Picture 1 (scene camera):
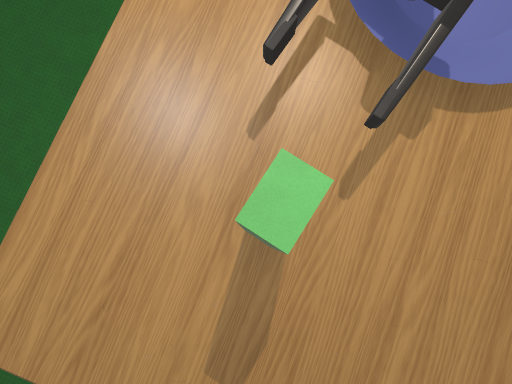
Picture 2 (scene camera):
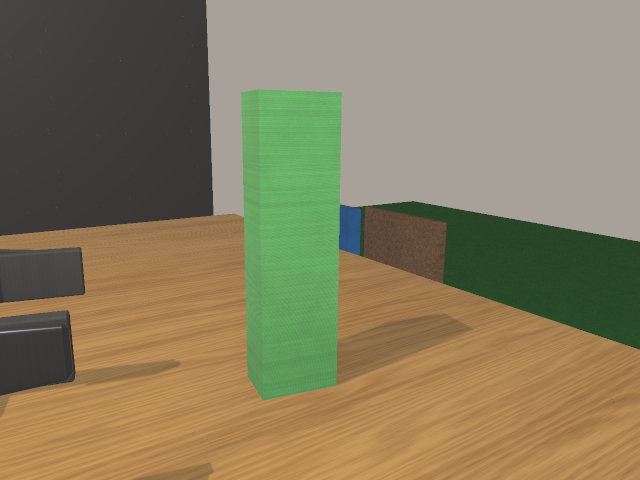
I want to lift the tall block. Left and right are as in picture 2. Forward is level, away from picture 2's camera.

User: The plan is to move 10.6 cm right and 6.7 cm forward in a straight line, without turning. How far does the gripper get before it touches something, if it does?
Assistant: All the way
